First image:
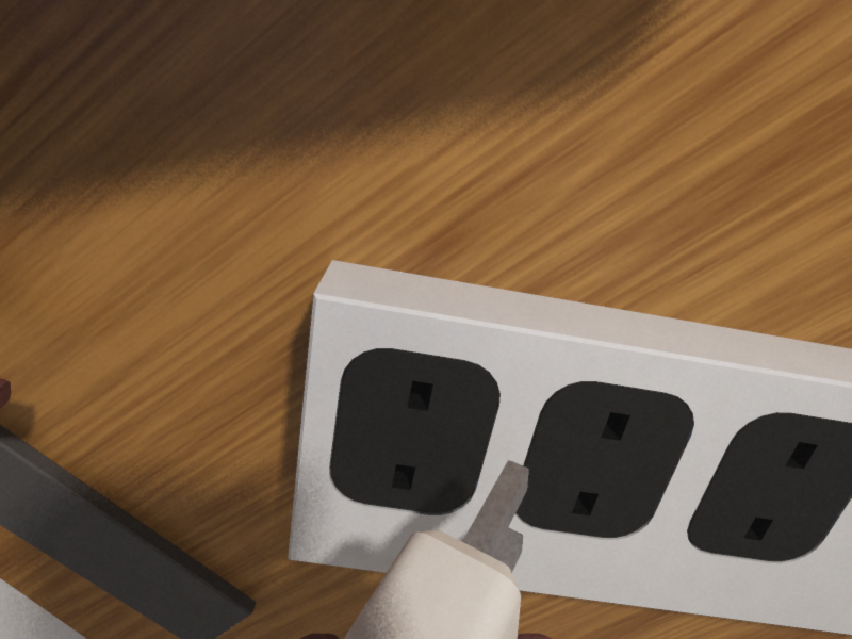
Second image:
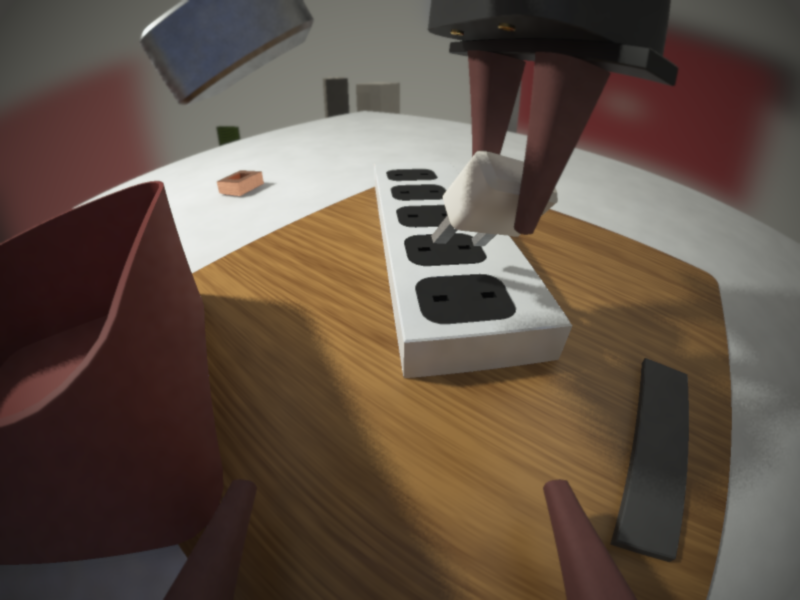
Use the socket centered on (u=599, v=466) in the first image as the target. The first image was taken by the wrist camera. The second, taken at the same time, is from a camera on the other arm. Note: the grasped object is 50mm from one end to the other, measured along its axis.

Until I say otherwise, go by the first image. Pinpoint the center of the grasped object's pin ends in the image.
(516, 507)
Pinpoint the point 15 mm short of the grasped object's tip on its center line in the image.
(482, 574)
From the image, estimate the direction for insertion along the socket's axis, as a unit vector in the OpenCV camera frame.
[0.01, -0.41, 0.91]
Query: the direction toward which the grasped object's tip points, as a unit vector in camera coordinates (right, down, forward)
[0.51, -0.56, 0.65]
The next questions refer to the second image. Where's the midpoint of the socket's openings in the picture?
(444, 248)
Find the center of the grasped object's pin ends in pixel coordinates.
(458, 241)
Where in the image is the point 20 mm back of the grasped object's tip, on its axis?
(481, 217)
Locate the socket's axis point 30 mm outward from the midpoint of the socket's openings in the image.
(448, 195)
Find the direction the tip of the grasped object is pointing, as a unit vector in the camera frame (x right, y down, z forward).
[-0.37, 0.40, 0.84]
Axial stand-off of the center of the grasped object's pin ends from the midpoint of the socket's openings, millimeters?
16 mm
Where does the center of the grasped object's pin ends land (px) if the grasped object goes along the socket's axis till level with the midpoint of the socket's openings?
(455, 269)
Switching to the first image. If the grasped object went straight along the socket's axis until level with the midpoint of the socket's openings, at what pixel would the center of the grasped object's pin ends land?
(506, 455)
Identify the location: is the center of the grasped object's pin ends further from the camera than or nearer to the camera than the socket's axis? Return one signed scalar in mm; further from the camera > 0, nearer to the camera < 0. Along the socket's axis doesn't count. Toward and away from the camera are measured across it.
-10
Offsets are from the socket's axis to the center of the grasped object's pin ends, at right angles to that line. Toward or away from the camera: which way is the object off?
Toward the camera
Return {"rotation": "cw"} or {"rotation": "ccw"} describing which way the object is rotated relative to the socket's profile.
{"rotation": "ccw"}
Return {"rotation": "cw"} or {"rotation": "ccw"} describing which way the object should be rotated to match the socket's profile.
{"rotation": "cw"}
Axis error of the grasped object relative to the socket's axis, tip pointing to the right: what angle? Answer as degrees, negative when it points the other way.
33.9
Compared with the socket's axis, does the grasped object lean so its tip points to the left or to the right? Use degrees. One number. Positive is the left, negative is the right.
-33.9
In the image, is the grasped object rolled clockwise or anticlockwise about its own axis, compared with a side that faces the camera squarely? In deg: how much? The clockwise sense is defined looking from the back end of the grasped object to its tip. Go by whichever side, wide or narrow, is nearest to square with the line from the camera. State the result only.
12.3 deg anticlockwise
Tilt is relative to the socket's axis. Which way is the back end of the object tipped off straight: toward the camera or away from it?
The back end is tipped away from the camera.
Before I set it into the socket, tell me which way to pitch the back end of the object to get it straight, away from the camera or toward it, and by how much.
Toward the camera by 3.7°
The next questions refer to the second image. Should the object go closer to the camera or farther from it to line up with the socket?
Farther
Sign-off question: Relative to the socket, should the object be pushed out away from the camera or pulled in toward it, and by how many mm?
Out away from the camera, 20 mm
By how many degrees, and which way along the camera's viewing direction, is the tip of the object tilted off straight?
23.1° away from the camera
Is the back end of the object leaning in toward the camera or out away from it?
toward
